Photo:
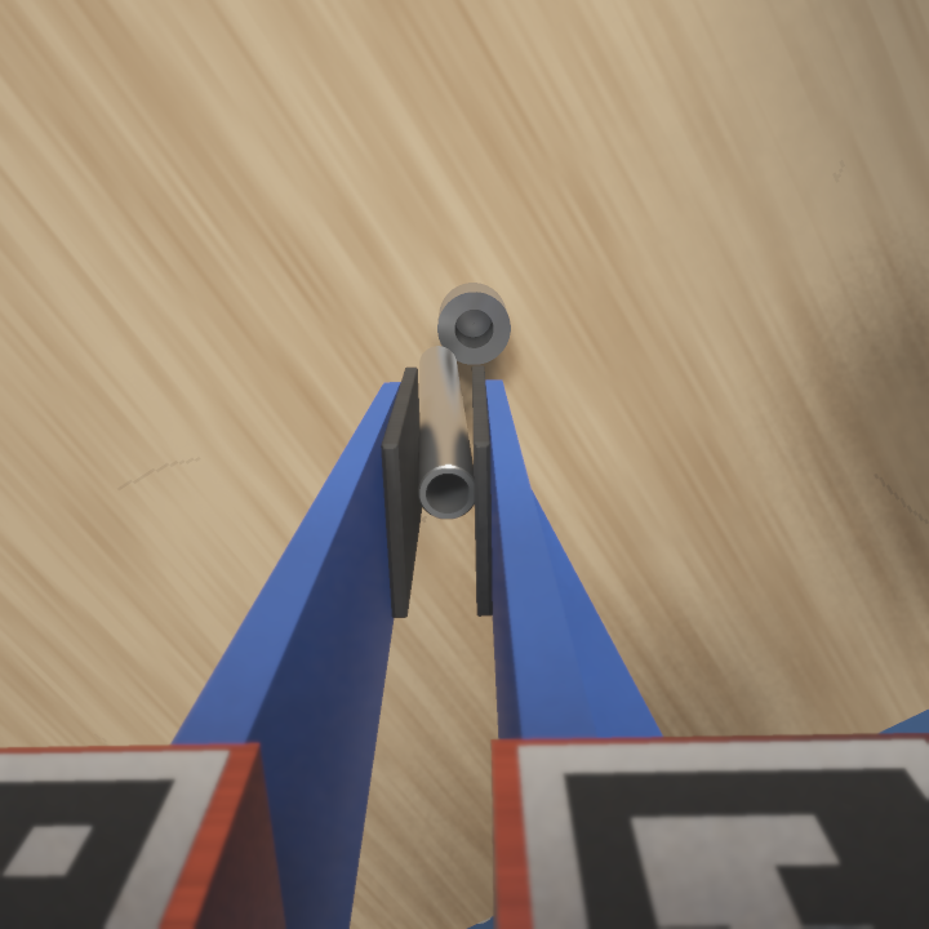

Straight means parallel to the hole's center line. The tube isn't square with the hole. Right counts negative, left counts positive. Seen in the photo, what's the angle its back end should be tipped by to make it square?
2°
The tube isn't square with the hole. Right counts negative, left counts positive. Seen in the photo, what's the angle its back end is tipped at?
-2°
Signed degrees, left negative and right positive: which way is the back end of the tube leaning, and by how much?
+2°
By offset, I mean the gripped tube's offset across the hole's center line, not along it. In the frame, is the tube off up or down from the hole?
down
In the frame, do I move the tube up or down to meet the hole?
up
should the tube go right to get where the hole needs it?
yes
